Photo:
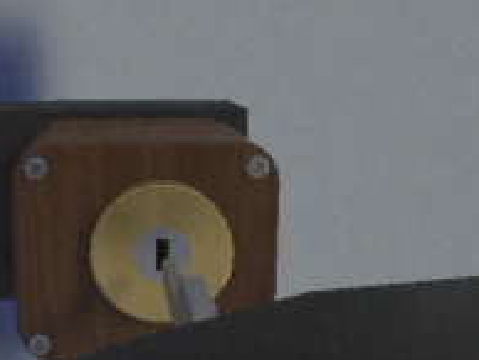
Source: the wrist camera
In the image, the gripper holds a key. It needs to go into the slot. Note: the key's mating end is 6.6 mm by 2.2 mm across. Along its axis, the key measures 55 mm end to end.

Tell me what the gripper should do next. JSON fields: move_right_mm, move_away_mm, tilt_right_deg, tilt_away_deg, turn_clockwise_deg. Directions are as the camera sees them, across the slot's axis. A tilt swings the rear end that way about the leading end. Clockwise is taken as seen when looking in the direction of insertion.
{"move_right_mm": -0.1, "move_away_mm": 0.2, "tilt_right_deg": 0, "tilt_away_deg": 0, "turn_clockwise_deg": 0}
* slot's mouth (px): [162, 254]
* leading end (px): [167, 270]
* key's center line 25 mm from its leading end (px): [181, 316]
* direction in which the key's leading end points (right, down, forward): [-0.02, -0.18, 0.98]
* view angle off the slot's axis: 17°
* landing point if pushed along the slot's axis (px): [162, 253]
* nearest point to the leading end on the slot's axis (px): [166, 271]
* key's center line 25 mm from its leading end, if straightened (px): [180, 317]
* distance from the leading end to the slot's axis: 0.2 mm
